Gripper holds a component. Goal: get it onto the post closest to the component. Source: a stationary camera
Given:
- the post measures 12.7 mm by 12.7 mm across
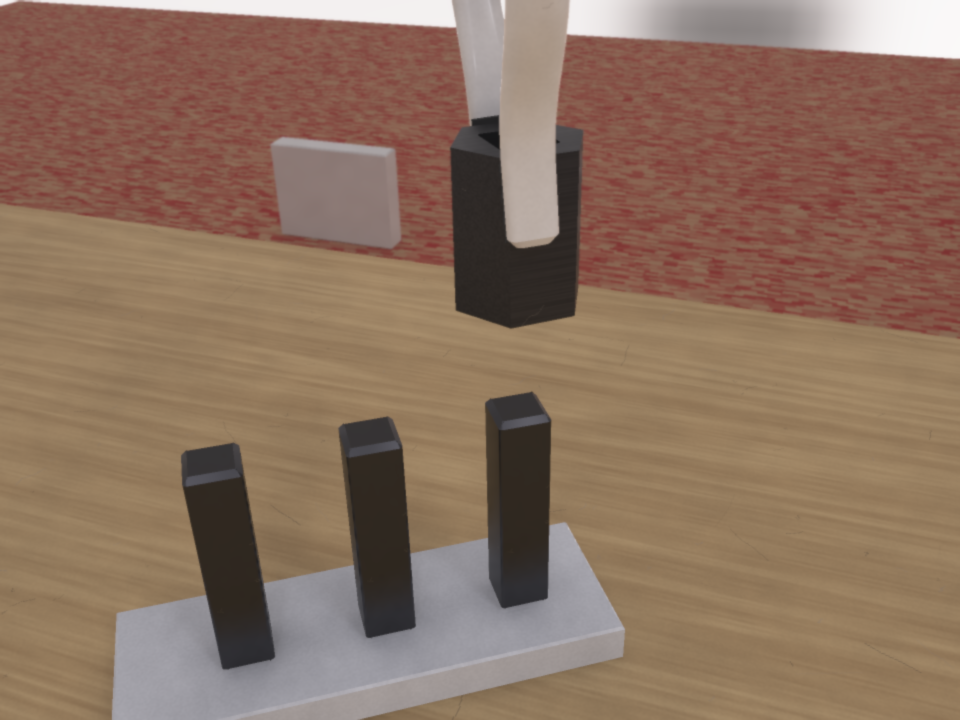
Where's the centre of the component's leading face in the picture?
[518, 299]

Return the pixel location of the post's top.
[517, 406]

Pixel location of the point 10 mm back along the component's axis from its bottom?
[518, 257]

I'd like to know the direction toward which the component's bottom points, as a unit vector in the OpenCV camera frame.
[0.02, 0.88, 0.48]

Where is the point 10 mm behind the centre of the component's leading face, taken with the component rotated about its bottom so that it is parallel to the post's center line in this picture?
[518, 257]

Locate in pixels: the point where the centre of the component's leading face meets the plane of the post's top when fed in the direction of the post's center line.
[518, 406]

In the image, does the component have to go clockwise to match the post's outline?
Yes.

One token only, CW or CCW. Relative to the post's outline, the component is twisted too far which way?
CCW

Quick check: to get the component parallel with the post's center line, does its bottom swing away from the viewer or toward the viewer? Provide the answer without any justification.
Away

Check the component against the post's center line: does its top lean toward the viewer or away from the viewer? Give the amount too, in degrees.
2° away

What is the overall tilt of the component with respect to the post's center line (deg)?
2
